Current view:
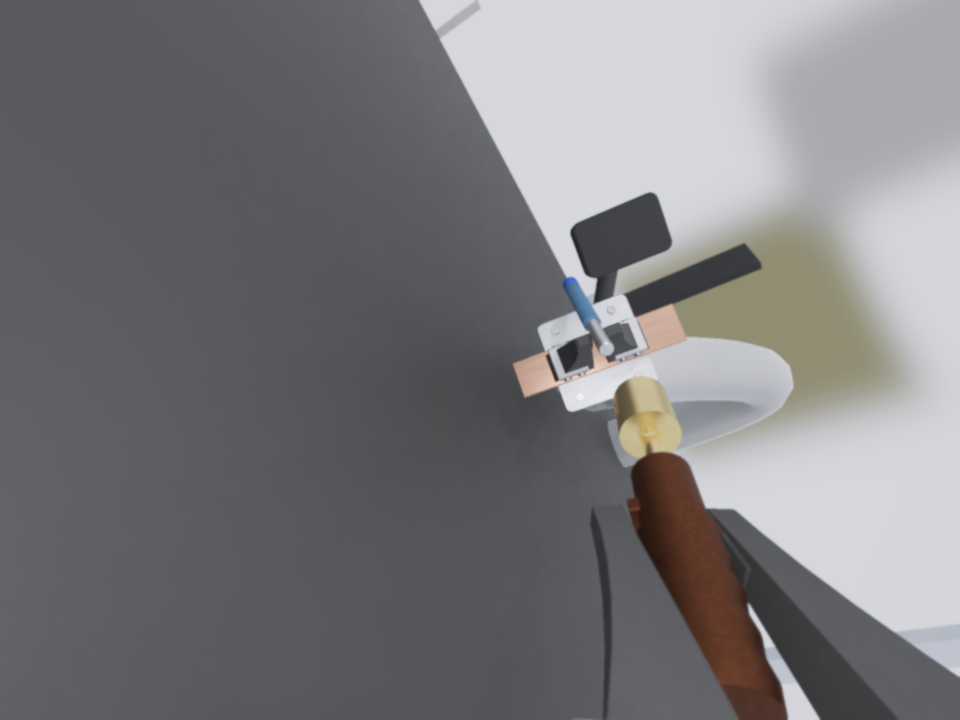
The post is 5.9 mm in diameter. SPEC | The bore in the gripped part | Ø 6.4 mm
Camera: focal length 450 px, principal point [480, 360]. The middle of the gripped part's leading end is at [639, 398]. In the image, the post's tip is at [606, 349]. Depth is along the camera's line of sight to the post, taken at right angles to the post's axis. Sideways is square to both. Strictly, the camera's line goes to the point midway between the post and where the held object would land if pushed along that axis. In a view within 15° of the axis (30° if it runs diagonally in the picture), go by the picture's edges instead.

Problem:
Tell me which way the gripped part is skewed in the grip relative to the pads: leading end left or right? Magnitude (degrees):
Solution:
9° right
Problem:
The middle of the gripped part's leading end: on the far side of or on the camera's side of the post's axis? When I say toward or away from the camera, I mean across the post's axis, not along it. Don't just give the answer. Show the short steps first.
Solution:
Leading end at [639, 398], post at [606, 349]
Gap along the axis ≈ 34.6 mm
Pushed straight on, it lands at [612, 351]
Its miss has a component of 4.6 px away from the camera
Scale that way ≈ 2.27 px/mm
Offset = 4.6 / 2.27 = 2.0 mm
Final answer: Far side
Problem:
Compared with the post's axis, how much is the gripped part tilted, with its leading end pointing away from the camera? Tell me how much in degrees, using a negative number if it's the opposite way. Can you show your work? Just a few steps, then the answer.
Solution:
If it were straight, the gripped part would be seen about 36° from end-on
It's seen about 31° from end-on
Its tail end leans 36 - 31 = 5° towards the camera, so its leading end points away from the camera
Final answer: 5
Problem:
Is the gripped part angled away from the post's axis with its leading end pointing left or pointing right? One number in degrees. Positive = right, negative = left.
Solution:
7
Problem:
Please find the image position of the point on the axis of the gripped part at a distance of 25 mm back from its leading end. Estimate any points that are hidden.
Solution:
[652, 445]
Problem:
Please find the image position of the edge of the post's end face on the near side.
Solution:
[603, 344]
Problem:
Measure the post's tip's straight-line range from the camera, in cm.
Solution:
18.1 cm
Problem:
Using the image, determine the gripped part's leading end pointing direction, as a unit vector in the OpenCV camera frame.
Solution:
[0.18, -0.43, 0.89]
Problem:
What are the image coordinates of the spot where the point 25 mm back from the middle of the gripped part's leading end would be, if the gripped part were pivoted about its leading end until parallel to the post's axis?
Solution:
[667, 447]
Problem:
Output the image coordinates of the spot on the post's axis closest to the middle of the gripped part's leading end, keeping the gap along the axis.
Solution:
[631, 396]
